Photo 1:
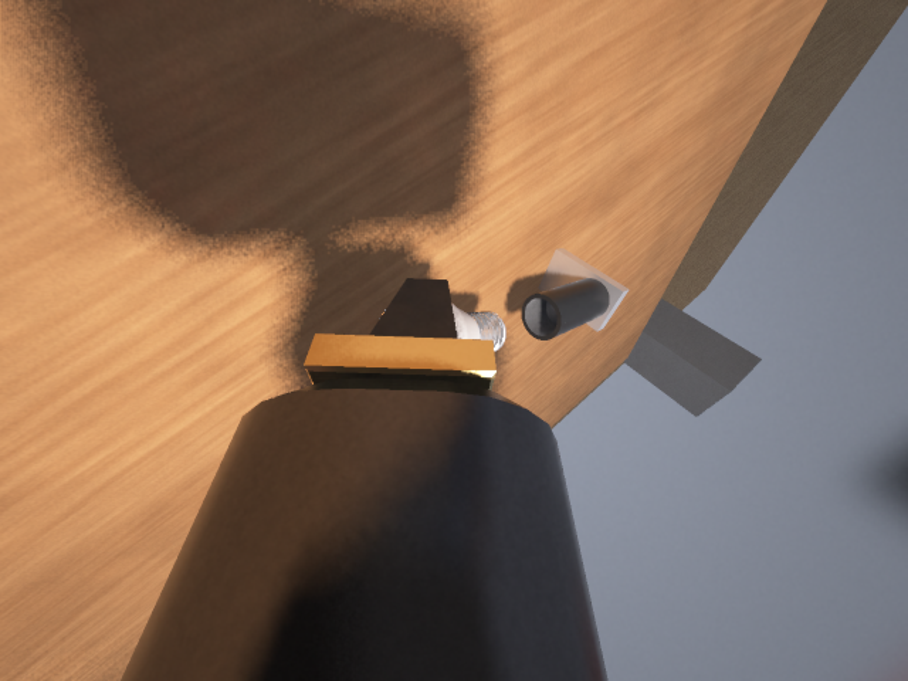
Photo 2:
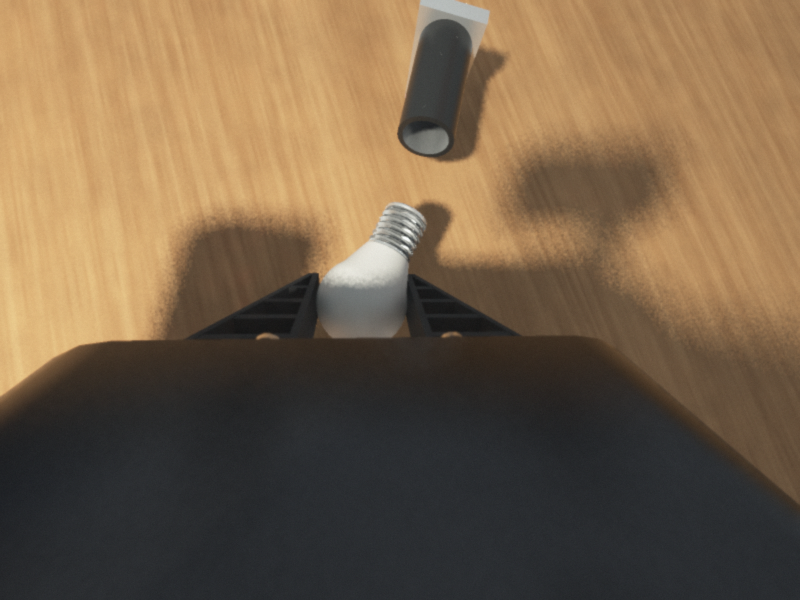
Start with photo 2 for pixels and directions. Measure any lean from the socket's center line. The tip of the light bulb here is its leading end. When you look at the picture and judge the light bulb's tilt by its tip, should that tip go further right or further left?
The tip should go further left.
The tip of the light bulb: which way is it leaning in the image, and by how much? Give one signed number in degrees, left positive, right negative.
-14°
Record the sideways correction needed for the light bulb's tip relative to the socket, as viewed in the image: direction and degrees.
Left, 14°
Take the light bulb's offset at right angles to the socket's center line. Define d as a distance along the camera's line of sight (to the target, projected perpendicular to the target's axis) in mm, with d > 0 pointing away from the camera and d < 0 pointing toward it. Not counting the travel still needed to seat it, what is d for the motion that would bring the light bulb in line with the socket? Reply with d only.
-2
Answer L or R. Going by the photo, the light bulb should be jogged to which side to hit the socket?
R
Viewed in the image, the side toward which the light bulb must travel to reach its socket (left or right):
Right
